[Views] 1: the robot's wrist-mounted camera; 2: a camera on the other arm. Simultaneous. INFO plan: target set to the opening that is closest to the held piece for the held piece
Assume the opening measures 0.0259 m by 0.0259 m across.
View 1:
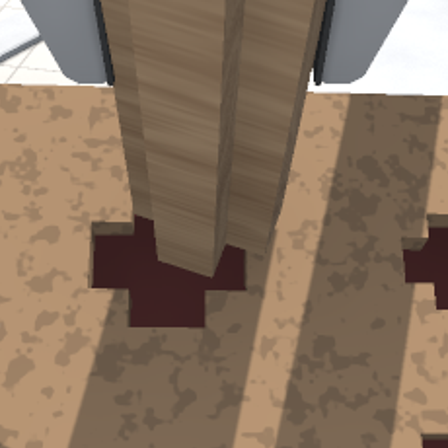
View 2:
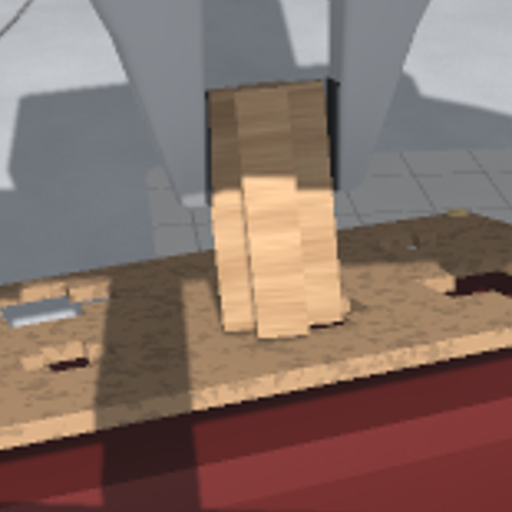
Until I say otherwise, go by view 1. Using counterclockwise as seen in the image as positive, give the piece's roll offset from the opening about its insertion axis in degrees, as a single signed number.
-19

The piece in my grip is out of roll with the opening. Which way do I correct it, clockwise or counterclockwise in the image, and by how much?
Counterclockwise, by 19°.

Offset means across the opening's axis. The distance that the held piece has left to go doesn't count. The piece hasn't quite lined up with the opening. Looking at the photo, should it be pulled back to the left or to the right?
It should be pulled back to the left.

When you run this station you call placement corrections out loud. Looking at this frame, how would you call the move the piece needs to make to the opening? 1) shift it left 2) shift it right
1

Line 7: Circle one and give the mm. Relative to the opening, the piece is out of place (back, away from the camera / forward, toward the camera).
Back, away from the camera, 7.2 mm

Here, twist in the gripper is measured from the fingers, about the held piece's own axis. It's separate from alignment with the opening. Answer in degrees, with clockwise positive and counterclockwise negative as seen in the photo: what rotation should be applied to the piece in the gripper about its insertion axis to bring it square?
-19°

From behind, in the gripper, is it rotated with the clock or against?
with
